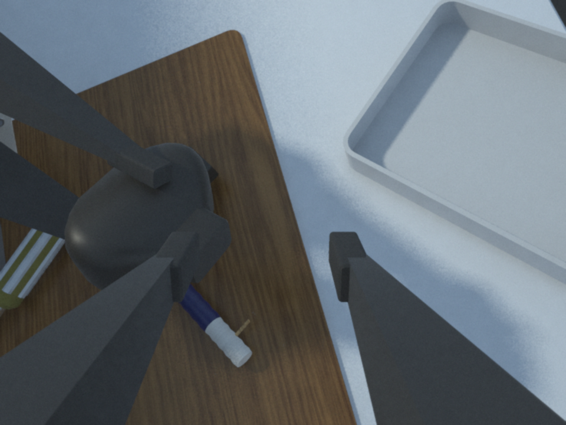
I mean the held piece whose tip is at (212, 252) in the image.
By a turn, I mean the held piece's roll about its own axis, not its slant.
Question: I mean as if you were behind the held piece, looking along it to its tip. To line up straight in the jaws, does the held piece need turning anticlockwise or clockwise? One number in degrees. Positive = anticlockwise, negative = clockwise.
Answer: +21
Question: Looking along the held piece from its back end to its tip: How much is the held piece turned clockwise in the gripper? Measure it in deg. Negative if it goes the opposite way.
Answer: +21
